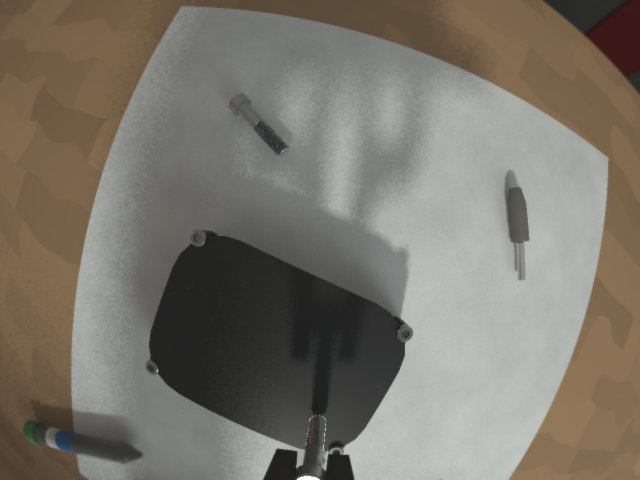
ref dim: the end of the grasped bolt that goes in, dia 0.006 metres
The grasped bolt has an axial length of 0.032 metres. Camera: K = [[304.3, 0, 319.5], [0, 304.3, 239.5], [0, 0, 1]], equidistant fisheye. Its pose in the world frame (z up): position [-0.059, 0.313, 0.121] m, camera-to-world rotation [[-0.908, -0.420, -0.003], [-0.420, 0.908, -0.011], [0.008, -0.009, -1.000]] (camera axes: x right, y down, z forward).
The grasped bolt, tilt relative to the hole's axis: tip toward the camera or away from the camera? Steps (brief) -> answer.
If it were straight, the grasped bolt would be seen about 34° from end-on
It's seen about 38° from end-on
Its tail end leans 38 - 34 = 4° away from the camera, so its tip points toward the camera
Answer: Toward
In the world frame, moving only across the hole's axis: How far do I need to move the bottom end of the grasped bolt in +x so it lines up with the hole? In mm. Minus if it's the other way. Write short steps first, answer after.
Move right ≈ -0.1 mm, along [-0.91, -0.42, 0.00]
Move away from the camera ≈ 2.6 mm, along [-0.42, 0.91, 0.00]
x: -0.1 × -0.91 + 2.6 × -0.42 = -1.0 mm
Answer: -1.0
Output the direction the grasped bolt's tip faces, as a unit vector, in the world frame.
[-0.04, -0.09, -0.99]
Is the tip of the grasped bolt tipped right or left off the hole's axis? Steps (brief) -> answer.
Tip at [317, 421]
20 mm back along its center line: [313, 457]
If it were straight, that would be at [318, 454]
The difference has a component of 5.0 px left
At about 3.24 px/mm, that's 5.0 / 3.24 = 1.5 mm
Its tail end leans asin(1.5 / 20) = 4° that way, so its tip points right
Answer: Right
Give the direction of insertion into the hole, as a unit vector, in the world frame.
[0.00, 0.00, -1.00]
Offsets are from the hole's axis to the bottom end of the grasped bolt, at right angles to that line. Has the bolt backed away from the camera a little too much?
No
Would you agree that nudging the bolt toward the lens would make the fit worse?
Yes
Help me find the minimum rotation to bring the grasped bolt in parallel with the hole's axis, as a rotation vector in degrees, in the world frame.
[5, -2, 0]
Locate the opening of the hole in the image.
[317, 422]
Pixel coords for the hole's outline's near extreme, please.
[317, 415]
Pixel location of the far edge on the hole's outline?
[317, 429]
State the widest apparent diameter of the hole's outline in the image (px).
18 px
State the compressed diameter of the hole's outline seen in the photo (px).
14 px
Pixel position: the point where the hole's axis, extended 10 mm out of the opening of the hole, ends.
[317, 437]
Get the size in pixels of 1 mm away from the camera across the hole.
2.1
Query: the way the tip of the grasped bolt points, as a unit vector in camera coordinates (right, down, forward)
[0.07, -0.06, 1.00]
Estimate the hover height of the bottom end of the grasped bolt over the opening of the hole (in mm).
3.0 mm
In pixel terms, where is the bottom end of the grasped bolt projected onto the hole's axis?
[317, 426]
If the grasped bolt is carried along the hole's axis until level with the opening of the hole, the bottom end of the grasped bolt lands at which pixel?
[317, 417]
